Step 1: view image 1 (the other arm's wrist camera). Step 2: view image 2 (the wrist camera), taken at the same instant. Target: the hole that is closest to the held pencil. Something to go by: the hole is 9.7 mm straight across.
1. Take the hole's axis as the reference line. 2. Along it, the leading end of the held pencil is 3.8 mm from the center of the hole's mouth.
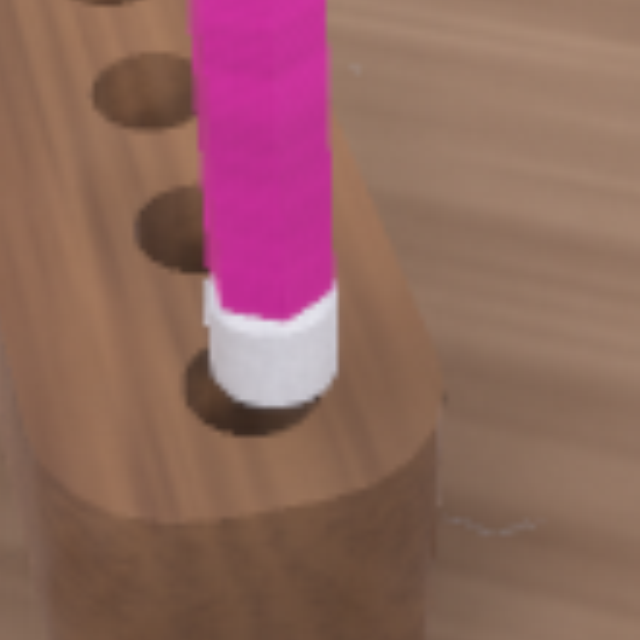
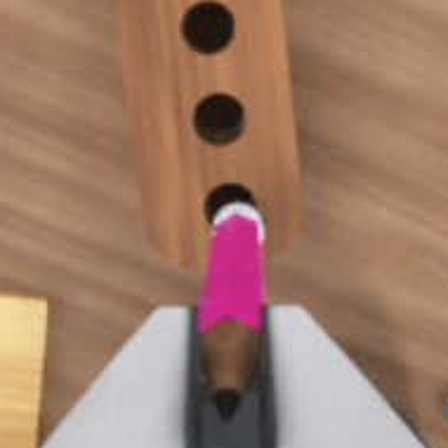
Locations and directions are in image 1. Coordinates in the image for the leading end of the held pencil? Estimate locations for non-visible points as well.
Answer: (275, 370)
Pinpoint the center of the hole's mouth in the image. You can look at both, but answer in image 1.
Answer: (251, 384)
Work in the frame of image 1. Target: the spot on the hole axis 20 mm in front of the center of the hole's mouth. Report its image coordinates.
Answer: (247, 172)
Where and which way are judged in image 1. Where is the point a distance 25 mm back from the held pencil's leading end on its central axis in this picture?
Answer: (260, 86)
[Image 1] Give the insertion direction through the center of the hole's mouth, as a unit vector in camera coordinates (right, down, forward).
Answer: [0.09, 0.74, 0.67]
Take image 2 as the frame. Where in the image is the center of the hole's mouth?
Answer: (230, 208)
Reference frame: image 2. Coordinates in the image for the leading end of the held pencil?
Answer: (238, 225)
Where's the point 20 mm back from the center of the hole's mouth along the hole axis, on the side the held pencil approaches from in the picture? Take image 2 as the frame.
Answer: (231, 232)
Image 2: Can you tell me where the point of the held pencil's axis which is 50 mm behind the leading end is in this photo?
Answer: (233, 303)
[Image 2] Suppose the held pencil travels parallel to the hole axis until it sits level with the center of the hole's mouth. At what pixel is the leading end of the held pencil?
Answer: (237, 221)
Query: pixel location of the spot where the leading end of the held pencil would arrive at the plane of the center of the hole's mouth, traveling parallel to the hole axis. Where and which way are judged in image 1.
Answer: (275, 408)
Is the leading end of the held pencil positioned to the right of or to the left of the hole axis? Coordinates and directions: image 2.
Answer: right
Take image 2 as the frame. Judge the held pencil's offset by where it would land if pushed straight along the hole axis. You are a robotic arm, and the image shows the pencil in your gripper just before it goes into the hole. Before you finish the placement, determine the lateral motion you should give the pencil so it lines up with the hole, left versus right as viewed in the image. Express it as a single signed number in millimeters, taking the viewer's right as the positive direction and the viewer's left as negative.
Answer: -1.4 mm
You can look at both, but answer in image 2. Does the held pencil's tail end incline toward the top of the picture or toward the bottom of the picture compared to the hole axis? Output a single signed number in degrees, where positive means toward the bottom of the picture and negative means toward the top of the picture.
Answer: -1
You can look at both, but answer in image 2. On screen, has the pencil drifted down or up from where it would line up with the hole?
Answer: Down
